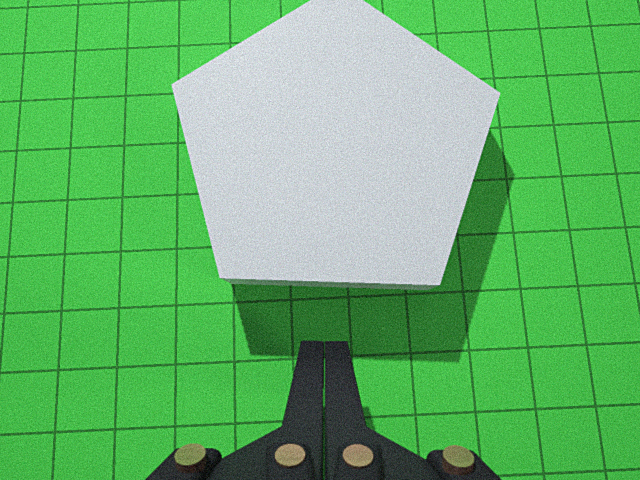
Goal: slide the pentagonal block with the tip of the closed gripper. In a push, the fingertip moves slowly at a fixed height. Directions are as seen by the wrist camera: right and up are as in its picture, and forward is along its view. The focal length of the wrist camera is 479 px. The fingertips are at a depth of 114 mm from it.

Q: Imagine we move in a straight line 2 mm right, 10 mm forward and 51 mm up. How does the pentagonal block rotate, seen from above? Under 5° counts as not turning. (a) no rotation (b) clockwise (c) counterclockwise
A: a
